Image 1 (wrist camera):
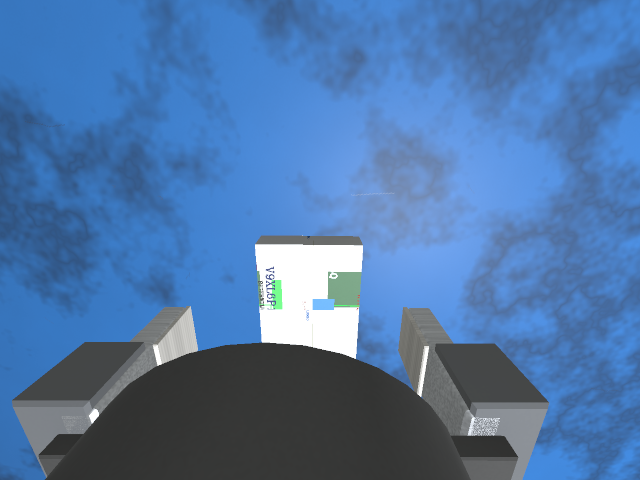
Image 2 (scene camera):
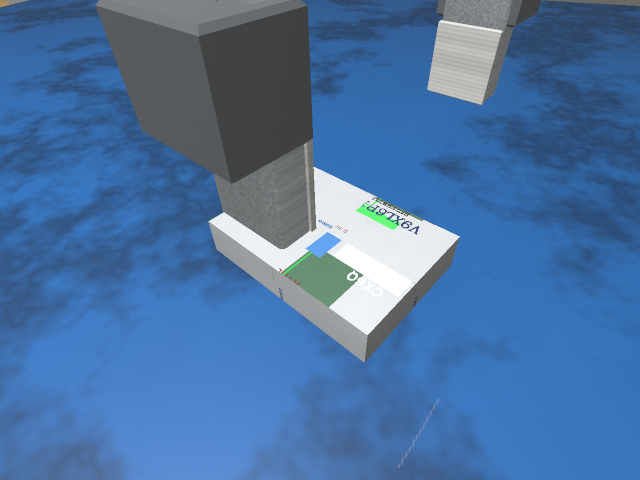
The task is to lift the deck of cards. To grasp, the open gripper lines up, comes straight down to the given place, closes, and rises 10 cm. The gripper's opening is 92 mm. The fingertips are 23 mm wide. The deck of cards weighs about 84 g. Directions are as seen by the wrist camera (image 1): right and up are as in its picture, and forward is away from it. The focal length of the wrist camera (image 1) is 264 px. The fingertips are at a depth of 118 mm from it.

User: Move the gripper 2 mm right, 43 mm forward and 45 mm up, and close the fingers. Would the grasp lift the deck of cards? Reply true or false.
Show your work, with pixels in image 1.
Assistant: Open fingertips: [231, 230] and [382, 231]
Their height above the table: 11 mm
Way in: clear.
The fingers overlap it by 7 mm from their tips.
Width at the pads: 63 mm
Once gripped, the pads press on it head-on.
Weight: about 84 g
Center of mass: [309, 303], 44 mm horizontally from the middle of where it's gripped
The pads can hold that.
Answer: true

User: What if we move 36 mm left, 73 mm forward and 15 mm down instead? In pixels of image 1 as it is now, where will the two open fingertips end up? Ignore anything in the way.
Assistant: [192, 315] and [319, 316]

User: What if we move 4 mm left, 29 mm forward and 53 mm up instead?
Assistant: [212, 216] and [377, 217]

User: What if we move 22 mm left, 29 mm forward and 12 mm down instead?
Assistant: [180, 333] and [345, 333]

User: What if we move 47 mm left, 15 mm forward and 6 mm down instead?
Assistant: [117, 329] and [299, 330]

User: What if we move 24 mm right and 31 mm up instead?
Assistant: [248, 258] and [453, 259]
